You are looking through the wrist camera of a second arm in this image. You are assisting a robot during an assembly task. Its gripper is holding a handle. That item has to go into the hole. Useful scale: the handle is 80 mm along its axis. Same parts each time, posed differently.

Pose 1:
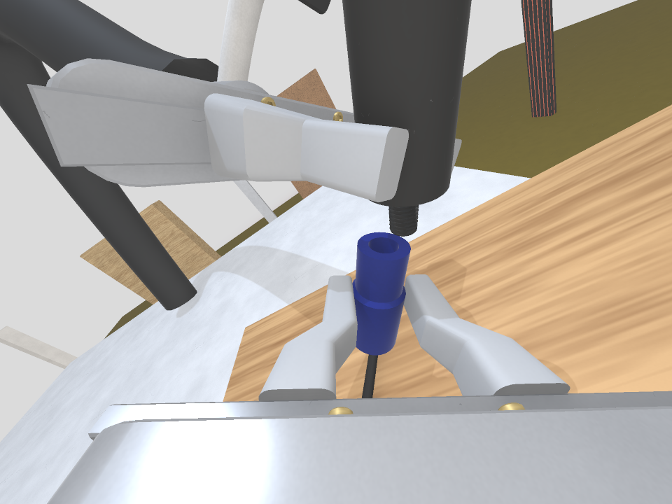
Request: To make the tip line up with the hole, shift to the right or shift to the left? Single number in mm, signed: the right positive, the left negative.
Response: -6.0
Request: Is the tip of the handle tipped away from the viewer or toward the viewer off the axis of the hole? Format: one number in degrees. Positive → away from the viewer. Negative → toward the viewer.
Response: 11
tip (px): [403, 228]
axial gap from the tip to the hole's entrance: 3.2 mm

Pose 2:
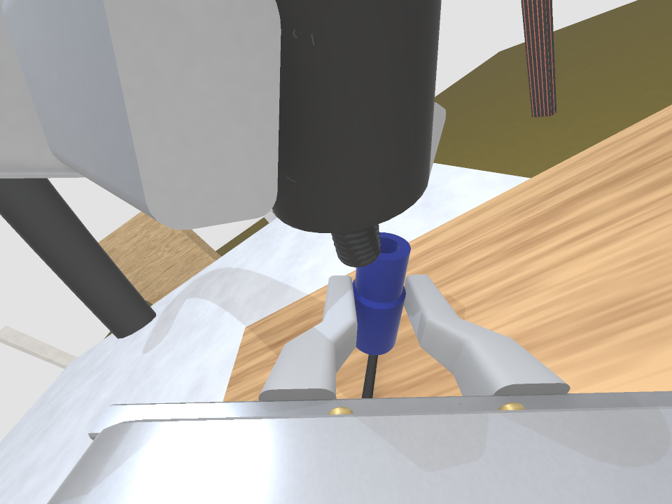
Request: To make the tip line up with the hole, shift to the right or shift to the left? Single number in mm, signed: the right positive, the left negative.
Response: 6.5
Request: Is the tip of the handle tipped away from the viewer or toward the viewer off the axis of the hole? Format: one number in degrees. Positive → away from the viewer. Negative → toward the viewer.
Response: 14
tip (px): [358, 251]
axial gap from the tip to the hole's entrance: 14.4 mm
